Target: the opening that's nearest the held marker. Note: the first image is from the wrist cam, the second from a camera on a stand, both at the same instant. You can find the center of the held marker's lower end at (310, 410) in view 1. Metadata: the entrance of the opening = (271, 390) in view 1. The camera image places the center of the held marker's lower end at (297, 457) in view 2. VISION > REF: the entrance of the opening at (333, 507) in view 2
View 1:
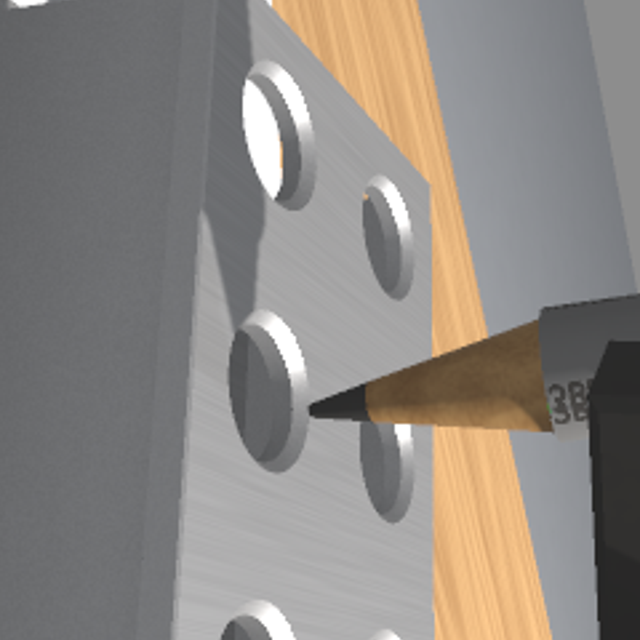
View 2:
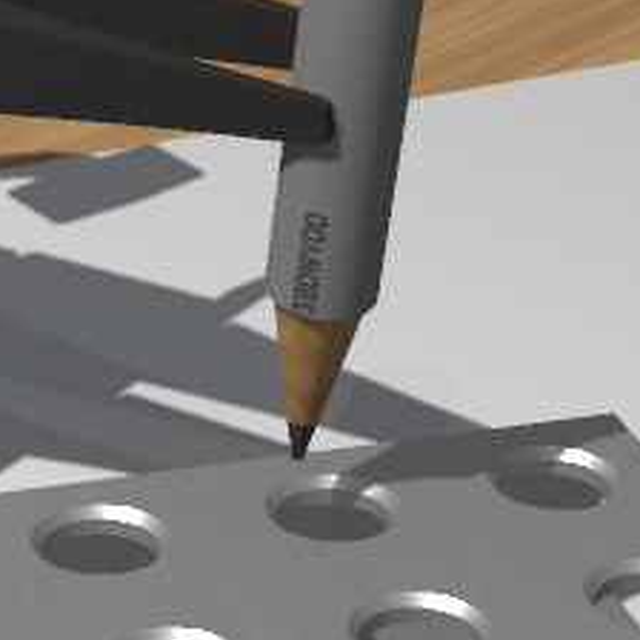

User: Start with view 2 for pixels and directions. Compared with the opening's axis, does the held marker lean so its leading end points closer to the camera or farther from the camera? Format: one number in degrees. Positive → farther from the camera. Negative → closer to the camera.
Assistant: 5

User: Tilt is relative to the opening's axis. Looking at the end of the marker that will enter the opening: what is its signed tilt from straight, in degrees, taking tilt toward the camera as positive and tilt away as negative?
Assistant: -5°

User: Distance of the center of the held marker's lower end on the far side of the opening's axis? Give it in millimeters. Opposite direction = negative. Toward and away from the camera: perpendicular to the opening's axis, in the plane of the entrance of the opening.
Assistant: 2.3

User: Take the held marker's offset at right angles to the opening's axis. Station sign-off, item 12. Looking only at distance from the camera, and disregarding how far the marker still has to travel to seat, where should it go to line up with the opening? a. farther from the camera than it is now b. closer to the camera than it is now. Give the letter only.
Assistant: b
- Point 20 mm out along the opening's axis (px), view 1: (407, 371)
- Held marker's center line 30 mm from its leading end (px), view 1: (529, 378)
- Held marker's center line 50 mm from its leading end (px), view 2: (333, 200)
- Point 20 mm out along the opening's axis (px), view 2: (337, 402)
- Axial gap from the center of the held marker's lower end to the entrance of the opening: 8.0 mm
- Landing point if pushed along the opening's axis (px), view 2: (295, 499)
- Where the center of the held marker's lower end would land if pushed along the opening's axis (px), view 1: (254, 418)

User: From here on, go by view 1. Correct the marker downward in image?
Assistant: No
